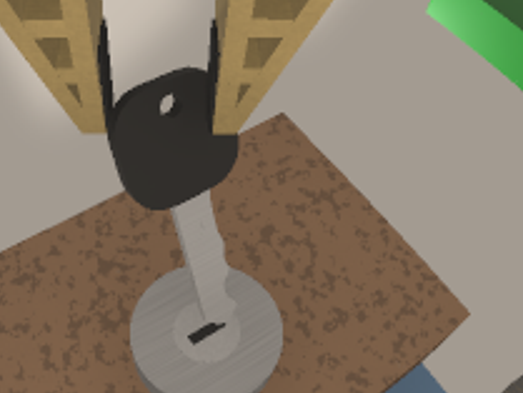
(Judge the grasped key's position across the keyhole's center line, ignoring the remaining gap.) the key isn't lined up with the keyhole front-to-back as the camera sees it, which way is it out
back, away from the camera
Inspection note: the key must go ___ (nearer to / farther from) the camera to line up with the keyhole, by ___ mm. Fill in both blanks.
Nearer to, 3 mm
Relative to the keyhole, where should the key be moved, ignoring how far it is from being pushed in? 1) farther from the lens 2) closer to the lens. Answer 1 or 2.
2
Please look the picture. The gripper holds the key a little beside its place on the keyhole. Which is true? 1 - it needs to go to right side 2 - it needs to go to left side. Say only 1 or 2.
2
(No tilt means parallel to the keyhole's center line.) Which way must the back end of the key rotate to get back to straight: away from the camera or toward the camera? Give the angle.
Toward the camera, 21°
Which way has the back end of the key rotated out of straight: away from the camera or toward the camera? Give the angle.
Away from the camera, 21°
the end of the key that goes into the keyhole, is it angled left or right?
right
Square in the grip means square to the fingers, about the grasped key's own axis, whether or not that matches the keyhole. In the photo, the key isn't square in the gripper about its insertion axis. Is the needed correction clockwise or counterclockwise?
Clockwise
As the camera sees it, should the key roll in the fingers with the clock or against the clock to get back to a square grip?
with the clock
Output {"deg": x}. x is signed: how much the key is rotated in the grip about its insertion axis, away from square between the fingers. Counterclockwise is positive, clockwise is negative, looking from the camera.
{"deg": 28}
